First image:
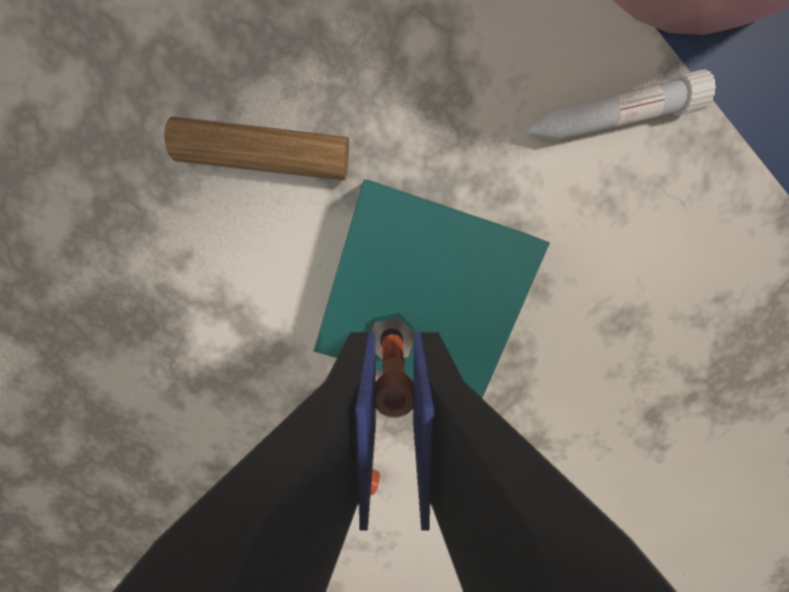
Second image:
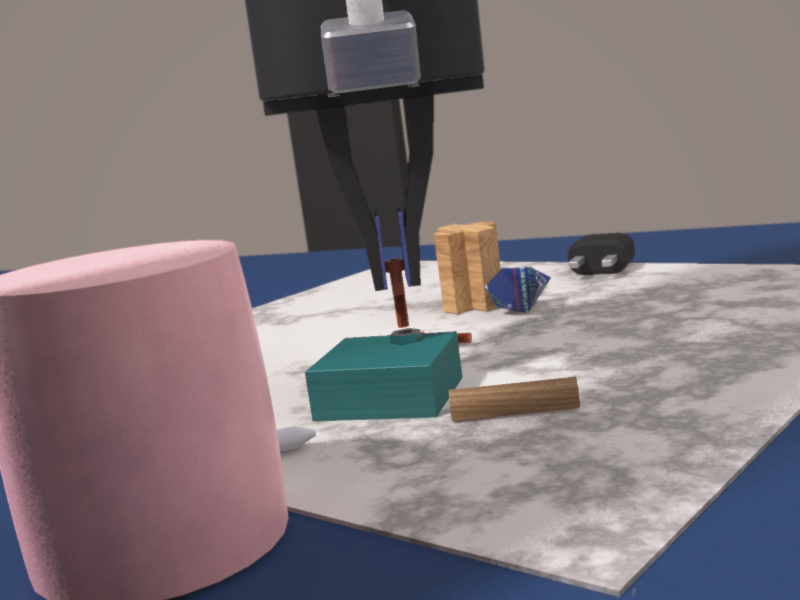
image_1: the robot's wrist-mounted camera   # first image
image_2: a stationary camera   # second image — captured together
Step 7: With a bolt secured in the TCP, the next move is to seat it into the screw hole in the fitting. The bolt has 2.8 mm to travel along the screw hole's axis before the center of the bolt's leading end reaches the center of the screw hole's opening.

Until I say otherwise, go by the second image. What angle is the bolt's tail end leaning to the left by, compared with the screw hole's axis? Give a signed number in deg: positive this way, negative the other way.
1
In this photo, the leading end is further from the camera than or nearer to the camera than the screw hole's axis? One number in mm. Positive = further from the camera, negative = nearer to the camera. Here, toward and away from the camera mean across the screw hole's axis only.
0
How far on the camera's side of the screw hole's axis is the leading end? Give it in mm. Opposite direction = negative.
0
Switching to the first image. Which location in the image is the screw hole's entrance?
(391, 339)
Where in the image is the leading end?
(392, 343)
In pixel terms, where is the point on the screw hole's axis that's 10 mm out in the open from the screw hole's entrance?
(391, 353)
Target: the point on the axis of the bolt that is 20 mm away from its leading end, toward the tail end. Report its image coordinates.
(393, 375)
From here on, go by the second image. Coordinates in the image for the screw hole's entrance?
(404, 332)
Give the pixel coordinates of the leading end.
(403, 326)
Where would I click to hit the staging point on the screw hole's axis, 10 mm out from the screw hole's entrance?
(402, 311)
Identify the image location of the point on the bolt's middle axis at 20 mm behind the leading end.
(397, 284)
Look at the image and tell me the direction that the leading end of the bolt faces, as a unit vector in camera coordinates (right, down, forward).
[0.14, 0.97, 0.20]
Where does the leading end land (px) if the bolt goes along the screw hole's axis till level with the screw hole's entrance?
(404, 332)
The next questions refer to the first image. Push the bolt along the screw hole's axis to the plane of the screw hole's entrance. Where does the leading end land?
(392, 339)
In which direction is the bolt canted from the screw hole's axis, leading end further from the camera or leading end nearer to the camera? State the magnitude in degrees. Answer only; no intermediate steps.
0 degrees
